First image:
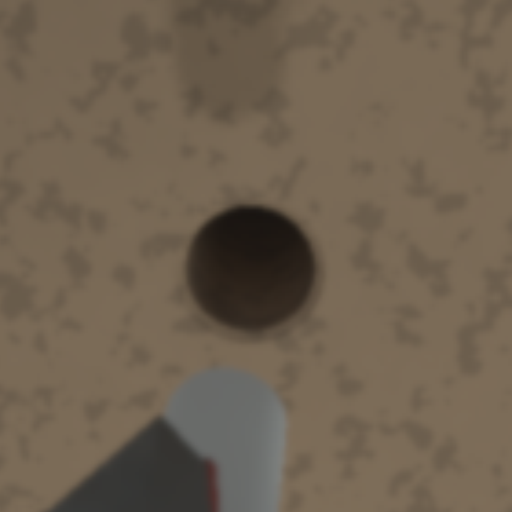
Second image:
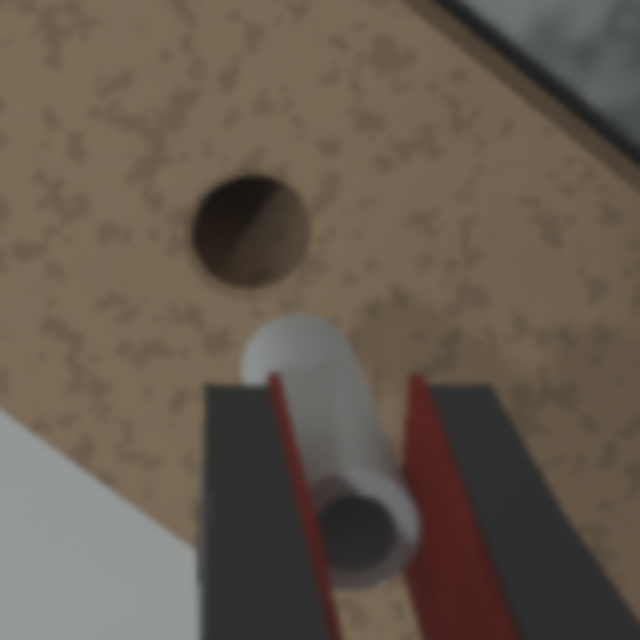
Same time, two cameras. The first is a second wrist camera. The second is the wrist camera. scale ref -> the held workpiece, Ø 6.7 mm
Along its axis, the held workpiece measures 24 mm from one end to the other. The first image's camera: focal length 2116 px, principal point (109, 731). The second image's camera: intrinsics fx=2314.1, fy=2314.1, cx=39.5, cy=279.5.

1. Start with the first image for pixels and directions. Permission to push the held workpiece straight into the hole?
Yes. It's lined up and straight, so push it straight in.
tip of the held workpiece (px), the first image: (224, 425)
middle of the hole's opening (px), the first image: (249, 272)
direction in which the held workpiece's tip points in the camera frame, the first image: [0.11, -0.52, 0.85]
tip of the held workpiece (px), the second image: (297, 366)
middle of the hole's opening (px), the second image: (252, 234)
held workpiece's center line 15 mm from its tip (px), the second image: (330, 464)
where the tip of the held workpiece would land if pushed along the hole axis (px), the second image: (252, 237)
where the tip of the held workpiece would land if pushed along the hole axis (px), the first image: (252, 269)

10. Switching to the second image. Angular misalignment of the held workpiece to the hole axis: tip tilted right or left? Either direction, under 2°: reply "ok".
ok
